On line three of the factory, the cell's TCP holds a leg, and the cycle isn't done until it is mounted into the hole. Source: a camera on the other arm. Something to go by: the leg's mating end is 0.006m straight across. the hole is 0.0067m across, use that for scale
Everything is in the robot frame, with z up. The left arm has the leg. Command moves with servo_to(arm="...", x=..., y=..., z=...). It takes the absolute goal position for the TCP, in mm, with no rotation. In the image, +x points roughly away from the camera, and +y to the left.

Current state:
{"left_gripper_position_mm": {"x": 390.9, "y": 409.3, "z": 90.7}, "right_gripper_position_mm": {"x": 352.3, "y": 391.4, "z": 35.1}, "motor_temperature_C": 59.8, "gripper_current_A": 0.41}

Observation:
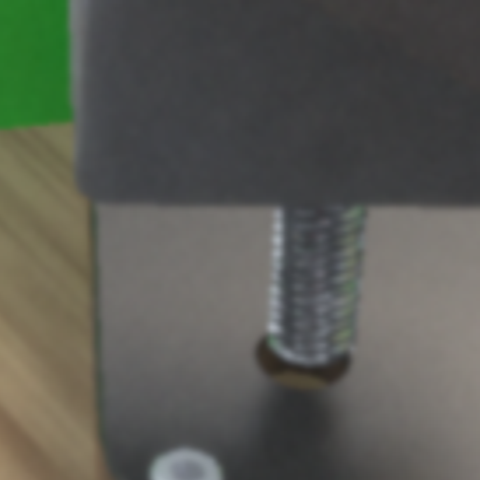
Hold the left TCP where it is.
servo_to(arm="left", x=390.9, y=409.3, z=90.7)
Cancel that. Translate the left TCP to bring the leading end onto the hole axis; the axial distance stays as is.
servo_to(arm="left", x=392.9, y=409.5, z=90.7)
